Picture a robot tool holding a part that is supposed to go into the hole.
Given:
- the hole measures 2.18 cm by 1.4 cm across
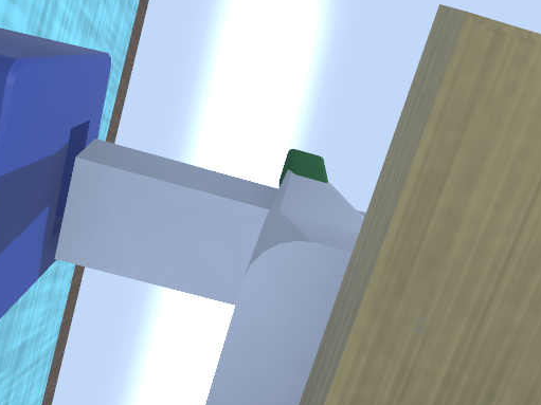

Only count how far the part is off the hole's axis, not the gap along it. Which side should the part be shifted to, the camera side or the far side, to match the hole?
The far side, 2.1 mm.
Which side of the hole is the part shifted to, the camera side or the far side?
The camera side, 2.1 mm.
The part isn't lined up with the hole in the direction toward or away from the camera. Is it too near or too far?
Too near
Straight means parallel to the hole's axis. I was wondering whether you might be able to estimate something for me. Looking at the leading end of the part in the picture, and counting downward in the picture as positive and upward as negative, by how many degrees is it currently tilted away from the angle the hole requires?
-3°
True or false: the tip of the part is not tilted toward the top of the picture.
False
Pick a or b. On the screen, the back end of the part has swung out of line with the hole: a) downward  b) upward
a
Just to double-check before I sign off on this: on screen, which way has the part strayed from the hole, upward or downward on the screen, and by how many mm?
Downward, 3.7 mm
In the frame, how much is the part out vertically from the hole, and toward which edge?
3.7 mm, toward the bottom edge
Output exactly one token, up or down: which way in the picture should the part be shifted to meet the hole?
up
